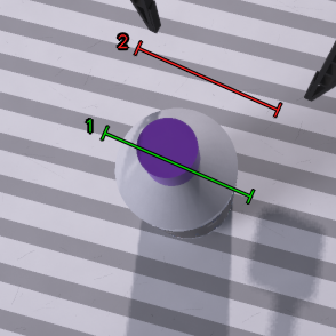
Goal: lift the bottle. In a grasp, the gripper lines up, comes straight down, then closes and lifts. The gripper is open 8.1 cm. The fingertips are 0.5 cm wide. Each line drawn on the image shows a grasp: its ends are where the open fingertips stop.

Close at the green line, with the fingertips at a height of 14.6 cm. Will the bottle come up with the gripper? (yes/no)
yes
